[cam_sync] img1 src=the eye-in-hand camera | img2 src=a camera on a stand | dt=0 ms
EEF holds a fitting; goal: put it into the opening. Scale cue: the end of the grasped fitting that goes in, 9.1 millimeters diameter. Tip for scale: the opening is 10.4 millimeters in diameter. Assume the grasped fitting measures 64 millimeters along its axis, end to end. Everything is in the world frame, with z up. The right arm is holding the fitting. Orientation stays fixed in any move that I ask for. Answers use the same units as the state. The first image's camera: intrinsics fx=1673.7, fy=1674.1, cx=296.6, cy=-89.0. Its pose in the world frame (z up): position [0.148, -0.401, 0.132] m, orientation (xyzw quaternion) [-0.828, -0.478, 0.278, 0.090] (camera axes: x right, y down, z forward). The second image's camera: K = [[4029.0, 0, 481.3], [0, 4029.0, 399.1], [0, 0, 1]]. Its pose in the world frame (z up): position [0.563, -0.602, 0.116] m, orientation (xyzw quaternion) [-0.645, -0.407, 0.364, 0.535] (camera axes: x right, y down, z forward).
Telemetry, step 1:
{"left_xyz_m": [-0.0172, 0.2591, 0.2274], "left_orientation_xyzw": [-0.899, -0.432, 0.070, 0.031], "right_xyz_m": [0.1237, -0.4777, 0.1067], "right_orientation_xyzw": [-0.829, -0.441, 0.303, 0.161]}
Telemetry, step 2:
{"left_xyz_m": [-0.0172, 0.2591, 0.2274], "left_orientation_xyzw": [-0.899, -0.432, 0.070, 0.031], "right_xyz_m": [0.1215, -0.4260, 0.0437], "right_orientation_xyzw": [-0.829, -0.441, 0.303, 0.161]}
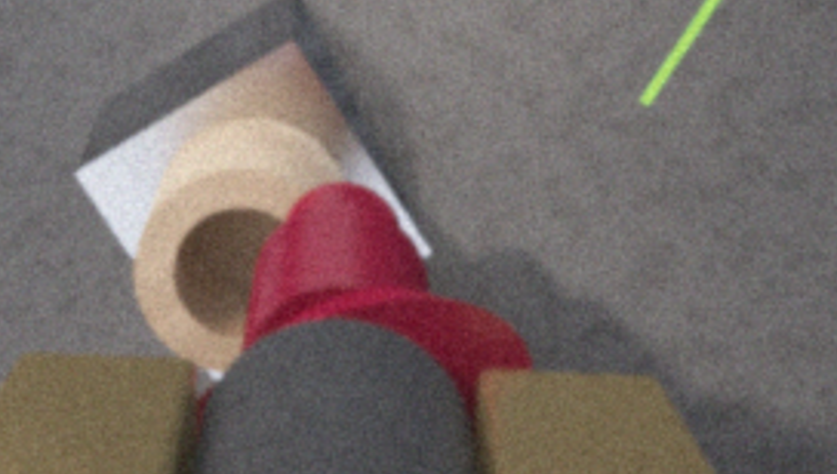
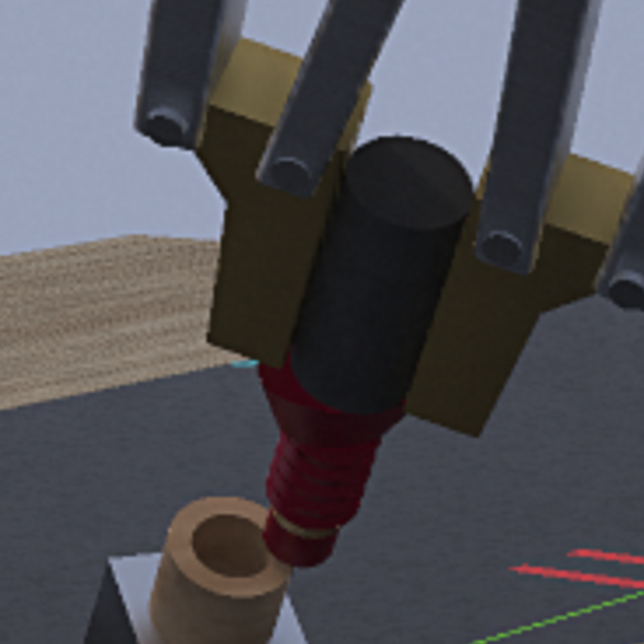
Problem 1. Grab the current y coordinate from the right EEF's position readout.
-0.4260 m
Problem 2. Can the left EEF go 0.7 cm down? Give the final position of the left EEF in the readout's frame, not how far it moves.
[-0.0172, 0.2591, 0.2204]
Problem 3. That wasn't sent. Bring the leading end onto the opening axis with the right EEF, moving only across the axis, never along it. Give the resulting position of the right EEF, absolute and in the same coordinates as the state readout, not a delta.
[0.1205, -0.4341, 0.0446]
